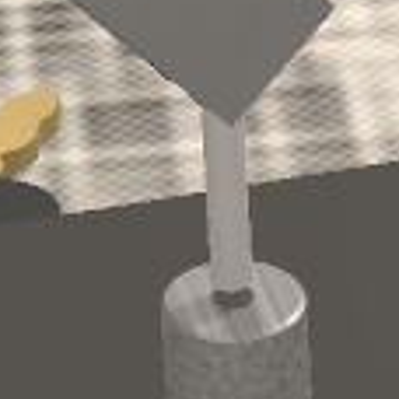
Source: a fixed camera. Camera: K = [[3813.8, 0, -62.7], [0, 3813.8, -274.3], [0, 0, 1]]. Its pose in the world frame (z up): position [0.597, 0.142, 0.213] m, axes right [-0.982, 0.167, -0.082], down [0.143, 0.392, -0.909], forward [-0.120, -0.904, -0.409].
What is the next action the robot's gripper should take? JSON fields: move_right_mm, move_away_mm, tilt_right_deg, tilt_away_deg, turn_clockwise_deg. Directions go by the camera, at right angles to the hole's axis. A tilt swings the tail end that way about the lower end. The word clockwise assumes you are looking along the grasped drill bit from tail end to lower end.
{"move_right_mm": 0.0, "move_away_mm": 0.0, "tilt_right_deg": 0, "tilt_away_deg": 0, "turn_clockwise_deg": 0}

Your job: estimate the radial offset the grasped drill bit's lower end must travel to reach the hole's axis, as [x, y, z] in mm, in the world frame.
[0.0, 0.0, 0.0]

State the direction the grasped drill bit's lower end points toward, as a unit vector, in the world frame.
[0.00, 0.00, -1.00]

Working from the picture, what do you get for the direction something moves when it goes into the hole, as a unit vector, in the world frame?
[0.00, 0.00, -1.00]

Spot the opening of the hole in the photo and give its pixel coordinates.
(232, 297)

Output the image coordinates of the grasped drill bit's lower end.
(232, 283)

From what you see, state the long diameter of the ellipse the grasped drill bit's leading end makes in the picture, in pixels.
41

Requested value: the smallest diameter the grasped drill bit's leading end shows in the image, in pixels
22

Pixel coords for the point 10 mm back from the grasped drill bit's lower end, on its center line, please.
(226, 178)

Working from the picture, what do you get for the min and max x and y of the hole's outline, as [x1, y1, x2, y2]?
[210, 285, 254, 309]

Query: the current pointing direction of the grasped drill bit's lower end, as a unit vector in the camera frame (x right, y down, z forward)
[0.08, 0.91, 0.41]

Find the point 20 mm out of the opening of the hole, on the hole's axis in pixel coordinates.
(220, 84)

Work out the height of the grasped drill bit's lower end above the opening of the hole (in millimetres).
1.3

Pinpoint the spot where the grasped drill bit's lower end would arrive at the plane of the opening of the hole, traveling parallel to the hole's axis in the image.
(233, 297)

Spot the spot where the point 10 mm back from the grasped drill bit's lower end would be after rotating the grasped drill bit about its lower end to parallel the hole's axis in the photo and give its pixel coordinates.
(226, 178)
